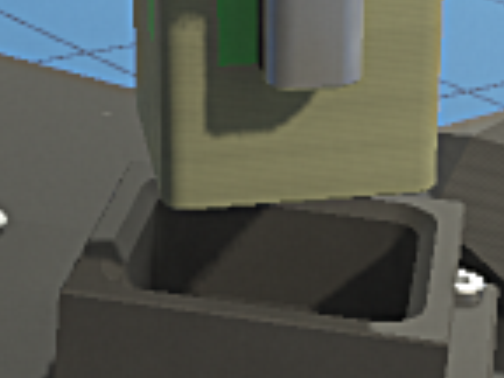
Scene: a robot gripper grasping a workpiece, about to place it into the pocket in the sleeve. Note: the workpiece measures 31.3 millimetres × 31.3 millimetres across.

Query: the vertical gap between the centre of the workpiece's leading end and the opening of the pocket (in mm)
13.3

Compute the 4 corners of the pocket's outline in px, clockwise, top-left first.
(162, 177), (423, 211), (406, 318), (112, 278)

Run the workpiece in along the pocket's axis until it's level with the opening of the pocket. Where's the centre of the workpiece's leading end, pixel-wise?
(268, 246)

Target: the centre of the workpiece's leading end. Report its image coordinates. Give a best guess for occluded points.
(278, 143)

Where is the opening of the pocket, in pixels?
(275, 242)

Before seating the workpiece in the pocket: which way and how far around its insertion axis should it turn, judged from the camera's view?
clockwise 17.0°

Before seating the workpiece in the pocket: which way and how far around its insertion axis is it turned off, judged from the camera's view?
counterclockwise 17.0°

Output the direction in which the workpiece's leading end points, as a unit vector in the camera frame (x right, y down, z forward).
[0.04, 0.89, 0.46]

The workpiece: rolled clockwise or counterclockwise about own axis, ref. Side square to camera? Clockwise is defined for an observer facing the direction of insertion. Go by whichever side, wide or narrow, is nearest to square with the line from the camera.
Counterclockwise

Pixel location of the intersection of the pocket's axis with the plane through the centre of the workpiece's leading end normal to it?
(285, 140)

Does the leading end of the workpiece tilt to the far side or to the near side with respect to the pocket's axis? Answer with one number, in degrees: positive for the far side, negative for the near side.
+6.1

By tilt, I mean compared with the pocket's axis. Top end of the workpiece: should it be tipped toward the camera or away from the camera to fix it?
away
